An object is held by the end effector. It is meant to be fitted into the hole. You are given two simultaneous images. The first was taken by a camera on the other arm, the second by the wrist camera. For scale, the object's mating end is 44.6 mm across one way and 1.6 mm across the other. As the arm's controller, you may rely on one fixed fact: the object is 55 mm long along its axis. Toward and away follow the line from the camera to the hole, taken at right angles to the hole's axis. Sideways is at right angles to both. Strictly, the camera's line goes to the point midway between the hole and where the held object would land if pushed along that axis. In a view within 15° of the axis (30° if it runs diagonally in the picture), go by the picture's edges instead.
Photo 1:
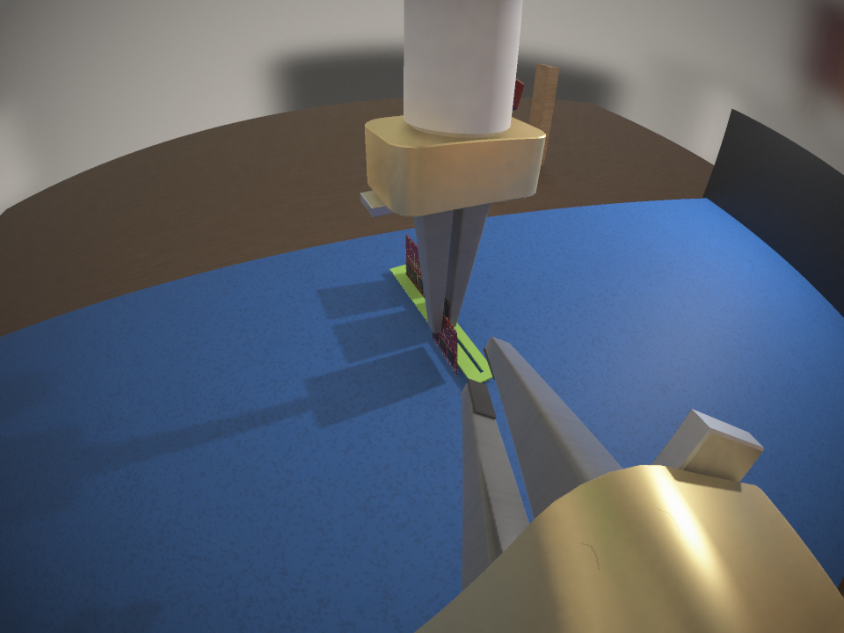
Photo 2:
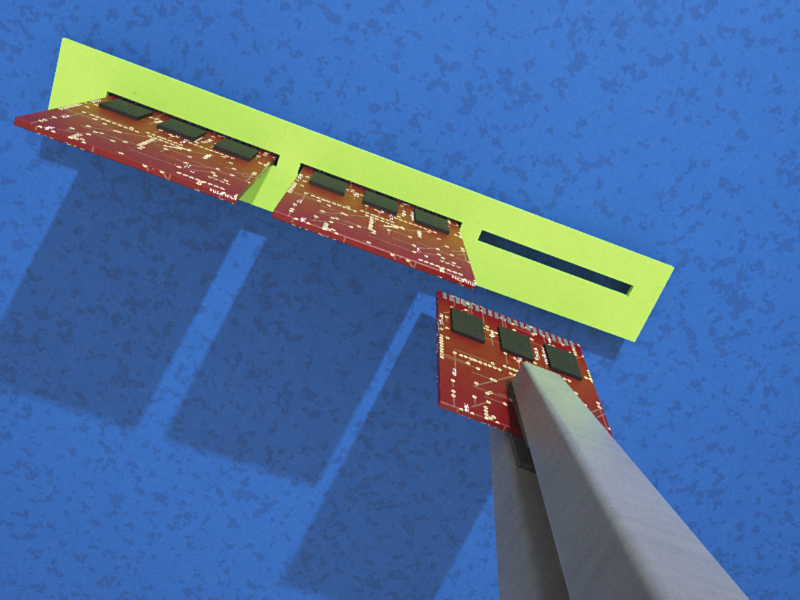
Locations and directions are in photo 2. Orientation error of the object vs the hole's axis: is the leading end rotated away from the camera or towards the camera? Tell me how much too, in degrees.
Towards, 4°
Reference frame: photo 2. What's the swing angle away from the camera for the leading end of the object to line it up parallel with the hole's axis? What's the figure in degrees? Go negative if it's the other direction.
+4
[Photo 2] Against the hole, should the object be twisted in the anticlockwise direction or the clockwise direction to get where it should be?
anticlockwise
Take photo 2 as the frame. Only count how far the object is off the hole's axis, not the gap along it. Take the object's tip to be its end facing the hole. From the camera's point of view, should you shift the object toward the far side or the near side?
The near side
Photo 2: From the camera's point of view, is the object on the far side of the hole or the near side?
The far side
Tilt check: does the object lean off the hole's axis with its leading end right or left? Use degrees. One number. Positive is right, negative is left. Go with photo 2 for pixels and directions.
+5
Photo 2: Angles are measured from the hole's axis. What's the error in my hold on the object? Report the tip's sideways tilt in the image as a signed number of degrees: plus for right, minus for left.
5°
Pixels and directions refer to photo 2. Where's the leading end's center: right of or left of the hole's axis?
Left
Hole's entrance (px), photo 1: (467, 353)
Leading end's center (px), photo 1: (444, 356)
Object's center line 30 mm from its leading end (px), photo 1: (443, 333)
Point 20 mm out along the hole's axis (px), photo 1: (470, 337)
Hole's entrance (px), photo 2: (556, 263)
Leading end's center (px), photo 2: (508, 319)
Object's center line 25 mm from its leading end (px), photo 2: (517, 365)
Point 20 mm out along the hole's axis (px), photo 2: (572, 287)
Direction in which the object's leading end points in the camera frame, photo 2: [0.04, -0.44, 0.90]
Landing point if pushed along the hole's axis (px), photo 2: (508, 319)
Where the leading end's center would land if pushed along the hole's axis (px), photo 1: (444, 356)
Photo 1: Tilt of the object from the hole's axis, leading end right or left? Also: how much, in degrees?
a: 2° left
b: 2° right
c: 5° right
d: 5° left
c
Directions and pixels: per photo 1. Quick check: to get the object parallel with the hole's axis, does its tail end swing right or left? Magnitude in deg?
Right, 5°
